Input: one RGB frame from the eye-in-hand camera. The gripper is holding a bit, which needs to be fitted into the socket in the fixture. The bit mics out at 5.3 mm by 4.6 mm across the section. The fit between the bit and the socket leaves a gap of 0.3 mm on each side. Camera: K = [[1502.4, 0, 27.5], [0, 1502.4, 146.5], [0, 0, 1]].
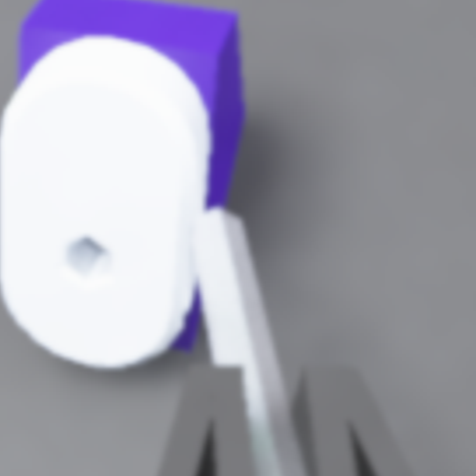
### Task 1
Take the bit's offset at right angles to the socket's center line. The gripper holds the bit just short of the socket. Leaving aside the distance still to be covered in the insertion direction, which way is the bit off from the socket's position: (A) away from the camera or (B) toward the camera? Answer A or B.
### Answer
B

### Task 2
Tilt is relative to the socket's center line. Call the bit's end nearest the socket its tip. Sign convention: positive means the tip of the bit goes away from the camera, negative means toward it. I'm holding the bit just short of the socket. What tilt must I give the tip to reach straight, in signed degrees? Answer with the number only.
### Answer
-9

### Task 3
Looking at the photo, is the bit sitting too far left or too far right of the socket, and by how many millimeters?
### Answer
Too far right, 10.8 mm

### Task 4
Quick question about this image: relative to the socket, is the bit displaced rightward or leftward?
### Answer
It's displaced rightward.

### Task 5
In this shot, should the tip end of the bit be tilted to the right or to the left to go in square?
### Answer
It should be tilted to the right.
